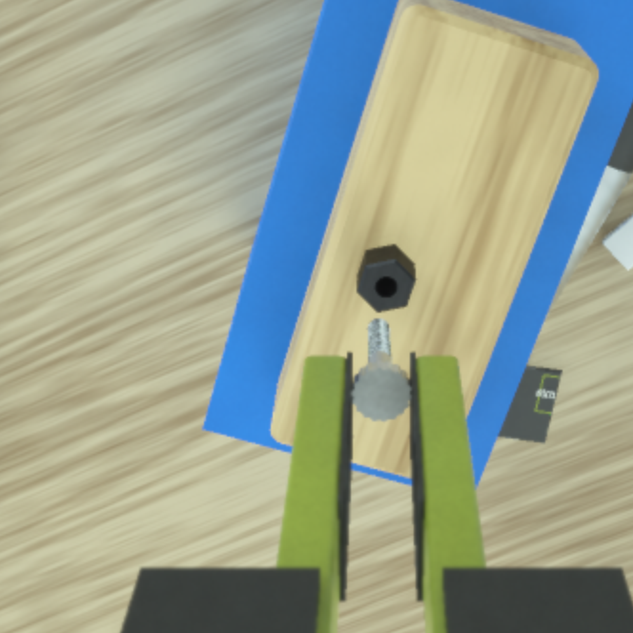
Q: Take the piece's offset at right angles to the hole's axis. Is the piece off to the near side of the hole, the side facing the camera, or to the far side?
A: near

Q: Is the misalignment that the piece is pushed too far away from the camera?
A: No

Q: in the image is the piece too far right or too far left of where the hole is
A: too far left
